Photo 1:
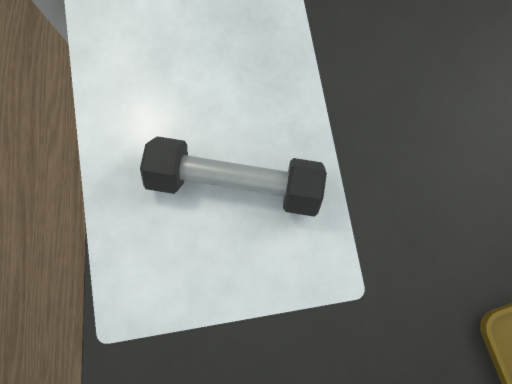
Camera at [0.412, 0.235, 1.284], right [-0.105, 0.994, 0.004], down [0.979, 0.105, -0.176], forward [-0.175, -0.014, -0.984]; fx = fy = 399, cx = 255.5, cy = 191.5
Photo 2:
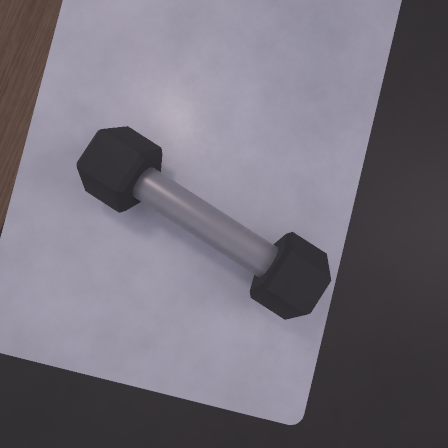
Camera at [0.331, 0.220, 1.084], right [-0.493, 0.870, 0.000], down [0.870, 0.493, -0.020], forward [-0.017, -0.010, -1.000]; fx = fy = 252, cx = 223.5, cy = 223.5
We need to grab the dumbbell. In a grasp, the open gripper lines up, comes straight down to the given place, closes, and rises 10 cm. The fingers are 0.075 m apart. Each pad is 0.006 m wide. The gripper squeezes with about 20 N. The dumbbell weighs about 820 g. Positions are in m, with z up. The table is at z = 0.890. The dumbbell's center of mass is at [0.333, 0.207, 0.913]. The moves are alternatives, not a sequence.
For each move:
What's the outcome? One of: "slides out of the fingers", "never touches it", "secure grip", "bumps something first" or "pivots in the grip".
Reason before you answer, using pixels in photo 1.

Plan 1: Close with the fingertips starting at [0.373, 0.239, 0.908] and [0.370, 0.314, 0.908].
Open fingertips: [263, 221] and [342, 226]
Their height above the table: 0.018 m
Way in: clear.
Between the pads: nothing. They close 0.004 m to the side of it.
Answer: never touches it

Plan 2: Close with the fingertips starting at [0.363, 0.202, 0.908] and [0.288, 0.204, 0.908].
Open fingertips: [225, 207] and [236, 132]
Their height above the table: 0.018 m
Way in: clear.
The fingers overlap it by 0.017 m from their tips.
Width at the pads: 0.024 m
Once gripped, the pads press on it head-on.
Weight: about 820 g
Center of mass: [234, 175], 0.004 m horizontally from the middle of where it's gripped
The pads can hold that.
Answer: secure grip

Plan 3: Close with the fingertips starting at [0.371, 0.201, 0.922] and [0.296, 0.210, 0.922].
Open fingertips: [222, 213] and [241, 136]
Their height above the table: 0.032 m
Way in: clear.
The fingers overlap it by 0.002 m from their tips.
They meet a corner or a slope.
That's too steep for friction to hold.
Answer: slides out of the fingers

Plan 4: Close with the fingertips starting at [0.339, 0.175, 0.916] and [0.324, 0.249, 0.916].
Open fingertips: [199, 177] and [278, 171]
Their height above the table: 0.026 m
Way in: a finger hits the dumbbell at [198, 174].
Answer: bumps something first

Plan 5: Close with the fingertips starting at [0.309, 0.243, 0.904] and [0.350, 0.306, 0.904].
Open fingertips: [273, 158] and [335, 205]
Their height above the table: 0.014 m
Way in: clear.
The fingers overlap it by 0.031 m from their tips.
Width at the pads: 0.044 m
Once gripped, the pads press on it about 25° from head-on.
Weight: about 820 g
Center of mass: [234, 175], 0.067 m horizontally from the middle of where it's gripped
That's more twist than the pads can resist.
Answer: pivots in the grip
